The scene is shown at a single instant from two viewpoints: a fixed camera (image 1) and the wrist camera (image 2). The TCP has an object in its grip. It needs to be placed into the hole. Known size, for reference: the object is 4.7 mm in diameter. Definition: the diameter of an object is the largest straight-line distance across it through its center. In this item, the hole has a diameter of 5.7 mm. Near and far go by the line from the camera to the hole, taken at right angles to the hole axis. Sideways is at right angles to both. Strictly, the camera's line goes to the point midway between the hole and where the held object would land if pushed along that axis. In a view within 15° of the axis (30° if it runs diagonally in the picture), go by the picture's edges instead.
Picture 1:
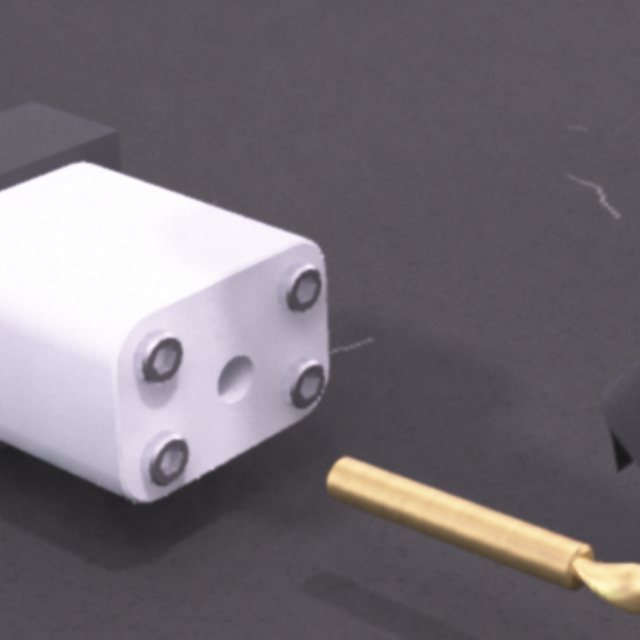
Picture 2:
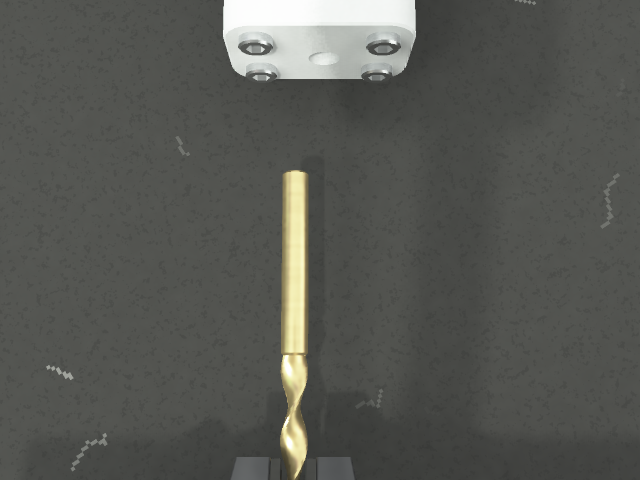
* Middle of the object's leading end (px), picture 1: (339, 477)
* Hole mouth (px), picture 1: (235, 379)
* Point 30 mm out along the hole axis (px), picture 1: (438, 461)
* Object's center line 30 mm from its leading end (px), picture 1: (562, 561)
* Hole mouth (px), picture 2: (324, 58)
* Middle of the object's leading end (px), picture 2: (295, 172)
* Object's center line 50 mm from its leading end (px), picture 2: (293, 460)
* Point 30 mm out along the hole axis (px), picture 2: (324, 221)
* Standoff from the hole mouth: 2.0 cm
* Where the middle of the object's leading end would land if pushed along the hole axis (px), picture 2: (296, 65)
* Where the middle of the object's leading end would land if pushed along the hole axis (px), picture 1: (203, 420)
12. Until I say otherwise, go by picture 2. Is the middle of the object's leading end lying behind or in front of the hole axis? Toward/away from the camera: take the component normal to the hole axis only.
Behind
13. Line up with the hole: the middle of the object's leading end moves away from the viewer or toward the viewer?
Toward
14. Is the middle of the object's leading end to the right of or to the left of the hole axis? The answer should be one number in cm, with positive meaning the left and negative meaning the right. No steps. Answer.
0.5
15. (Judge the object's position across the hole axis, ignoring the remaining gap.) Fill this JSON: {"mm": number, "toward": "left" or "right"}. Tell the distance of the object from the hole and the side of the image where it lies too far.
{"mm": 5, "toward": "left"}
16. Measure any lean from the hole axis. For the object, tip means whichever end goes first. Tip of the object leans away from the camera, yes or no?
Yes
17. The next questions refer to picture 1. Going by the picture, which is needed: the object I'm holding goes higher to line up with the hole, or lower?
higher
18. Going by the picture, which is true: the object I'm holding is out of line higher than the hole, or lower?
lower
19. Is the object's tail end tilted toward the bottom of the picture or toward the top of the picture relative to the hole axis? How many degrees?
Up, 1.8 degrees
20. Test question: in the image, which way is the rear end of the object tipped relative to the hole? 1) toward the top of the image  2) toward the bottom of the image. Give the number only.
1
